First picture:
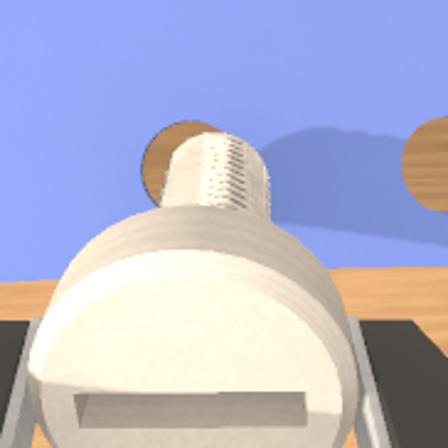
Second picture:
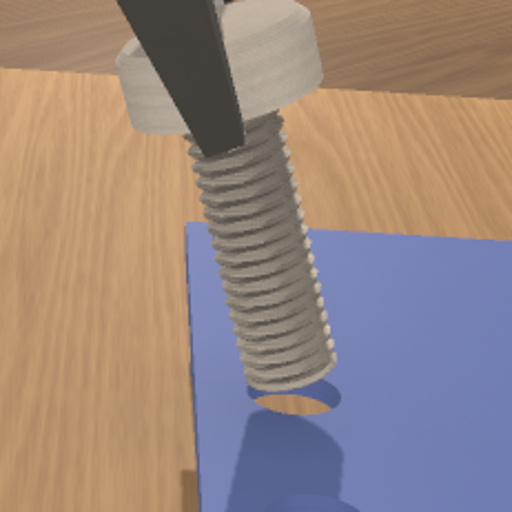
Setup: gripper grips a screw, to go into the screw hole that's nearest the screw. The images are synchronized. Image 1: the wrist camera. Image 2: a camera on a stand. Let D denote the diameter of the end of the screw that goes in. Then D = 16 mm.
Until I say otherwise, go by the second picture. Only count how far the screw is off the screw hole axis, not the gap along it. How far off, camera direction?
4 mm too close to the camera.
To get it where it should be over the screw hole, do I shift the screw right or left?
right
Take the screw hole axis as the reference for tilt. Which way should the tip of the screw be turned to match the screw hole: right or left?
Left
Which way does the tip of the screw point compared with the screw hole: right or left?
Right
